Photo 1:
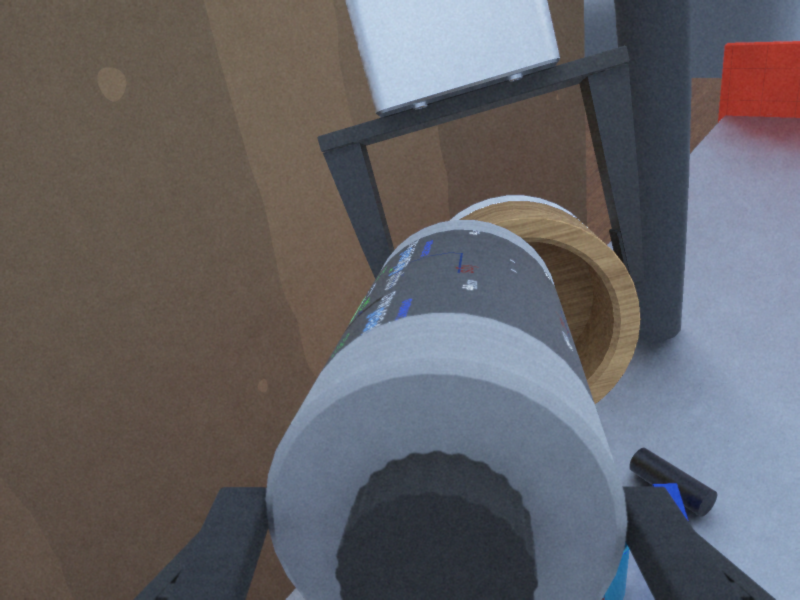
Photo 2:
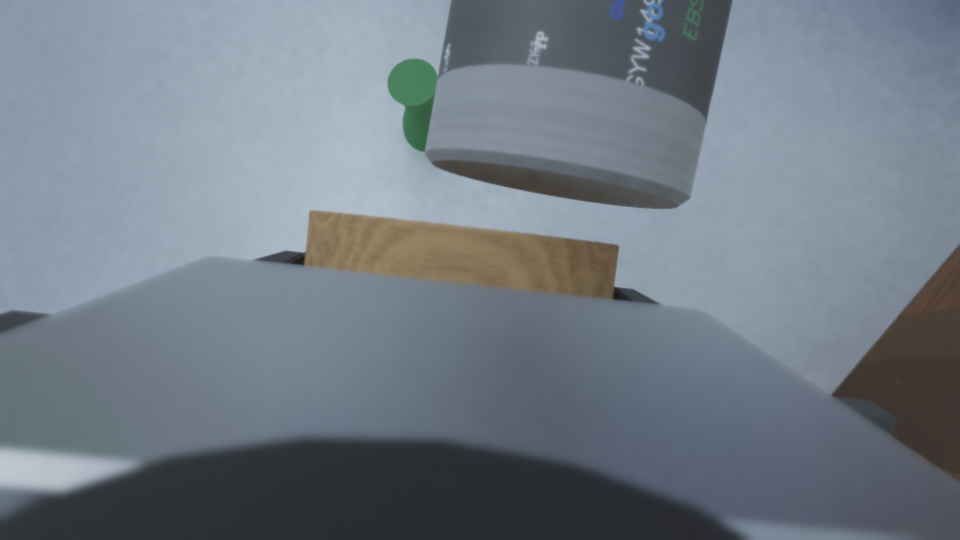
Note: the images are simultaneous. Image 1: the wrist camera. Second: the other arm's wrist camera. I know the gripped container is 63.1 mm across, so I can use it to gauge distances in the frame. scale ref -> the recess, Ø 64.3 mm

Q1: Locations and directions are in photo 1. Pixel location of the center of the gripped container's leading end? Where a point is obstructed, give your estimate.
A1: (463, 309)
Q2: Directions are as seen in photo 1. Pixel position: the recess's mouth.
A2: (526, 328)
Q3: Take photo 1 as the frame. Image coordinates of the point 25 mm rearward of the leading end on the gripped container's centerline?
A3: (461, 334)
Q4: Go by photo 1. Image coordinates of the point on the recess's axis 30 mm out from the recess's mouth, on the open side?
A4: (537, 360)
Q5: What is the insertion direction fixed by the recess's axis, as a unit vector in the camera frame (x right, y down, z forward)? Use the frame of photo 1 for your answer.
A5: [0.05, -0.32, 0.95]
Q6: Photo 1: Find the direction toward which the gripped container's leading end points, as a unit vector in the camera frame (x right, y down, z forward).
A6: [0.12, -0.32, 0.94]
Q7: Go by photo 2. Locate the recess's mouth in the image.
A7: (465, 228)
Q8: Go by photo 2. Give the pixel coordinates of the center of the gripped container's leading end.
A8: (551, 186)
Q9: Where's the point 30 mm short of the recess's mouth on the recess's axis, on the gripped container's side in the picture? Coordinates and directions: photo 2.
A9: (478, 117)
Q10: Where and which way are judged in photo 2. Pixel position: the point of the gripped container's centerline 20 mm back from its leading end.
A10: (567, 103)
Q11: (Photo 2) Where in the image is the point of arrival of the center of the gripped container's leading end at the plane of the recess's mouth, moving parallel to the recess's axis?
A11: (545, 236)
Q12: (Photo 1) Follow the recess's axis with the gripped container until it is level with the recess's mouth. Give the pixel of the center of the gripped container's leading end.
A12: (462, 298)
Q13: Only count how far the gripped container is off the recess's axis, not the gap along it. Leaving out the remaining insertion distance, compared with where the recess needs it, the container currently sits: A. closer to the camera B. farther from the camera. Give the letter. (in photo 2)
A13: A
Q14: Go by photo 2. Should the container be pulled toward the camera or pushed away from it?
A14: pushed
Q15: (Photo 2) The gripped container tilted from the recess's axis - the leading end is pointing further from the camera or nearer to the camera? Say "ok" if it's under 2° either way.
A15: ok
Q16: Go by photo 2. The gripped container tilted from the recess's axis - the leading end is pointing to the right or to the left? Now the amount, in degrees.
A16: 4.0° left
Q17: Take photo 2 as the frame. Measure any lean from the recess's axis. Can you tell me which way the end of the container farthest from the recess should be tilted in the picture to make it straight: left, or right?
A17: Left
